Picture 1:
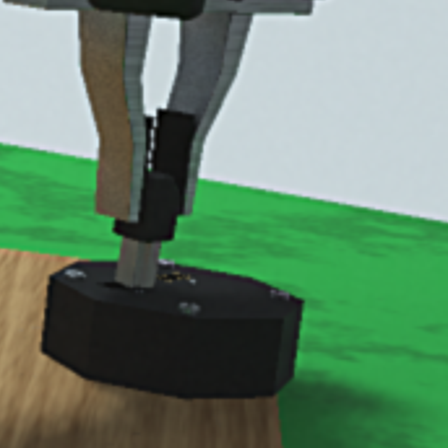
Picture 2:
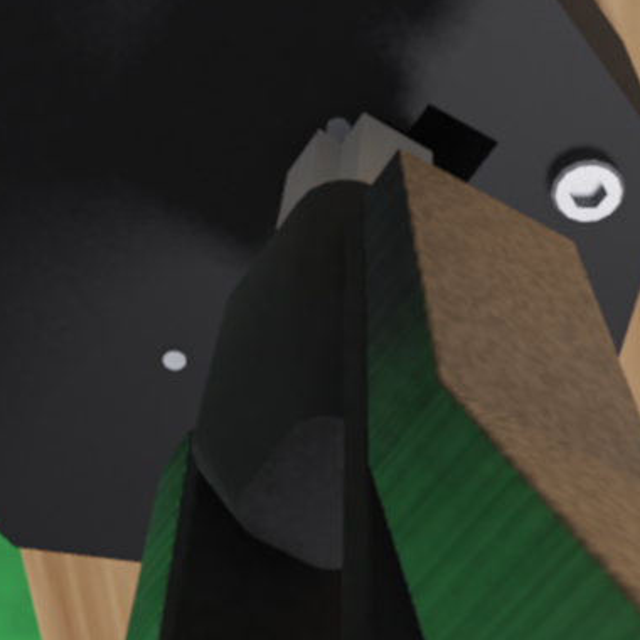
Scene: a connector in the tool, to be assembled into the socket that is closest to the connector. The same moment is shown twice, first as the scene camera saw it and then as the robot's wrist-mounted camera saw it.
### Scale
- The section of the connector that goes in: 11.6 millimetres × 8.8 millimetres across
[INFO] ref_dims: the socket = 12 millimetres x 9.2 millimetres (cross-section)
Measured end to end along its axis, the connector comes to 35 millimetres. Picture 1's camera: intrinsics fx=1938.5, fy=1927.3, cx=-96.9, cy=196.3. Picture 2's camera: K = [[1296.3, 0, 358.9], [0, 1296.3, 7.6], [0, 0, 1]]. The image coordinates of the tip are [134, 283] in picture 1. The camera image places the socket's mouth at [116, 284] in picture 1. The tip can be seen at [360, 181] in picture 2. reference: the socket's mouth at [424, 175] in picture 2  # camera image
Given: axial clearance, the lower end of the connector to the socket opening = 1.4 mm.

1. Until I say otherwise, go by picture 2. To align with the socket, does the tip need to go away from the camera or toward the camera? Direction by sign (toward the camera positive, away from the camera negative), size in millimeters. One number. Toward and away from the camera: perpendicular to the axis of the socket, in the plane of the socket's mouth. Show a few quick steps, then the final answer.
Picture 2: tip at [360, 181], socket at [424, 175]
Picture 1: tip at [134, 283], socket at [116, 284]
Let g be the gap along the axis, d the offset away from picture 2's camera, and s the offset to the right in picture 2
s ≈ -5.4 mm
In picture 2 it looks 0.1 mm out along the axis: 0.53 g + 0.85 d + 0.04 s = 0.1
In picture 1 it looks 1.2 mm out along the axis: 0.98 g + 0.21 d + 0.01 s = 1.2
Solving: g = 1.4 mm, d = -0.5 mm
=> -0.5
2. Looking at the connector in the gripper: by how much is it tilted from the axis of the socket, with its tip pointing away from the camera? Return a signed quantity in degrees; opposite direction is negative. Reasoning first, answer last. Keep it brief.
If it were straight, the connector would be seen about 32° from end-on
It's seen about 32° from end-on
Its tail end leans 32 - 32 = 0°
=> 0
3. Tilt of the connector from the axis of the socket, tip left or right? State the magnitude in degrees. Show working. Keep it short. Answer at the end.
Tip at [360, 181]
30 mm back along its center line: [334, 438]
If it were straight, that would be at [360, 442]
The difference has a component of 25.6 px left
At about 16.14 px/mm, that's 25.6 / 16.14 = 1.6 mm
Its tail end leans asin(1.6 / 30) = 3° that way, so its tip points right
=> Right, 3 deg
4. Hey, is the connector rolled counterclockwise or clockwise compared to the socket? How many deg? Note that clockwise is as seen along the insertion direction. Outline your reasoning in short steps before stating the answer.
Across its tip, its midline runs from [315, 156] to [404, 207]
Matched to the socket, that would run from [315, 156] to [404, 207]
So it's rolled about 0°
=> 0 deg
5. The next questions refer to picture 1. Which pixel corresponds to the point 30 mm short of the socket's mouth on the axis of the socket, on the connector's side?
[128, 190]
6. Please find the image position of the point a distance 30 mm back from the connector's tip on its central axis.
[151, 189]
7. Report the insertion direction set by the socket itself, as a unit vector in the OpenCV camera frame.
[-0.10, 0.98, 0.18]
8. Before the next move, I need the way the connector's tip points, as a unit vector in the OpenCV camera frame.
[-0.15, 0.97, 0.20]
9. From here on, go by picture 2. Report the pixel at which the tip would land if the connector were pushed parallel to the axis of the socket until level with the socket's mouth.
[360, 173]
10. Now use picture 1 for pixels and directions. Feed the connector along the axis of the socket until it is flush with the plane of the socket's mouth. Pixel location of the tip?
[133, 287]
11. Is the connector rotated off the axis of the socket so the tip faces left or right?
Left
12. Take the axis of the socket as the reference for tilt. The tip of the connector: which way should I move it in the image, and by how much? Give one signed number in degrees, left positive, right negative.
-3°
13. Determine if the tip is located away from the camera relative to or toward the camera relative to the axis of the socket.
Toward
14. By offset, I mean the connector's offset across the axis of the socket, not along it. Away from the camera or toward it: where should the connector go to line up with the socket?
Away from it
